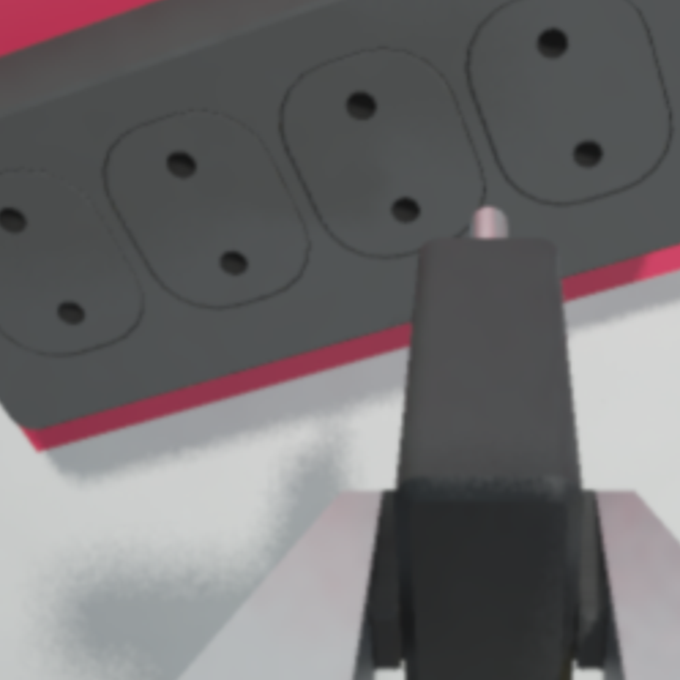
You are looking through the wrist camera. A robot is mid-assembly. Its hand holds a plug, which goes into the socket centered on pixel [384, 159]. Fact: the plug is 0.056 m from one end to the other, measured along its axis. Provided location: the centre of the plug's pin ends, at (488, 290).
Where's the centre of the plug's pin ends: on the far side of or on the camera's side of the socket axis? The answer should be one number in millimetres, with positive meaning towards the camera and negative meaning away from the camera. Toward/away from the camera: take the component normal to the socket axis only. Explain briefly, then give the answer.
Tip at (488, 290), socket at (384, 159)
Gap along the axis ≈ 44.8 mm
Pushed straight in, it lands at (488, 141)
Its miss has a component of 28.9 px towards the camera
Scale that way ≈ 5.83 px/mm
Offset = 28.9 / 5.83 = 5.0 mm
So: 5.0

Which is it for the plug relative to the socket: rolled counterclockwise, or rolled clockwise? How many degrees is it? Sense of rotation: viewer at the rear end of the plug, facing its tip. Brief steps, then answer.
Across its tip, its midline runs from (471, 290) to (505, 290)
Matched to the socket, that would run from (472, 294) to (504, 285)
So it's rolled about 19° clockwise
So: 19° clockwise

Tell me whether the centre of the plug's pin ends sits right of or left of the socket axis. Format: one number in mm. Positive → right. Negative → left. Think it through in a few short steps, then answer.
Tip at (488, 290), socket at (384, 159)
Gap along the axis ≈ 44.8 mm
Pushed straight in, it lands at (488, 141)
Its miss has a component of 102.6 px right
Scale that way ≈ 6.36 px/mm
Offset = 102.6 / 6.36 = 16.1 mm
So: 16.1

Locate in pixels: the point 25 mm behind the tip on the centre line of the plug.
(488, 414)

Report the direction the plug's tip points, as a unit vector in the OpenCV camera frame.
[0.00, -0.54, 0.84]

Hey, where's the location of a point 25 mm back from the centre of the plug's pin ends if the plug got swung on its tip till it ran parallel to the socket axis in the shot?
(488, 414)
